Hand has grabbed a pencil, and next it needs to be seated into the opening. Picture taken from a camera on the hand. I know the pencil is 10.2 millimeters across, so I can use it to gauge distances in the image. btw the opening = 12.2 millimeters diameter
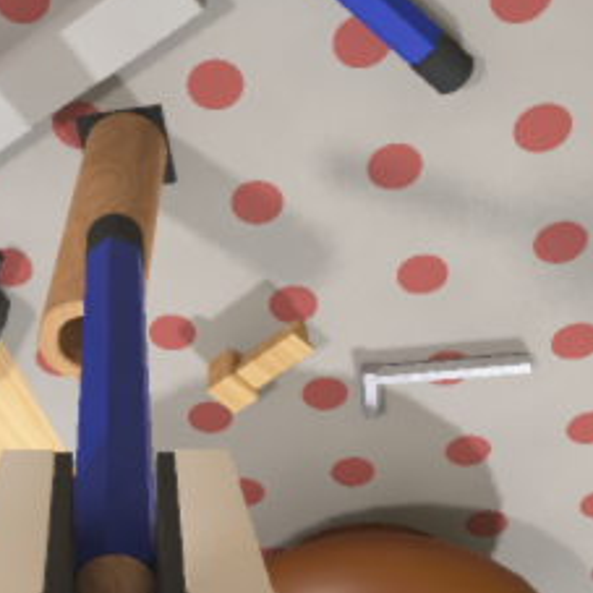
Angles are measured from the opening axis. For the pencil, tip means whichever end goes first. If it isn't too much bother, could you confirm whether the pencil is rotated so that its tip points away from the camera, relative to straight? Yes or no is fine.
Yes
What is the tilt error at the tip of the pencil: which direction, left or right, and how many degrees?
Left, 4°
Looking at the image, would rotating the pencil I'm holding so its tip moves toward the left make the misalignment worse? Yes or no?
Yes
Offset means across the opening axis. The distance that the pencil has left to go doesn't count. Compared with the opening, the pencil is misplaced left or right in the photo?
Right
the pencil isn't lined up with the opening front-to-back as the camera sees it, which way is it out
forward, toward the camera
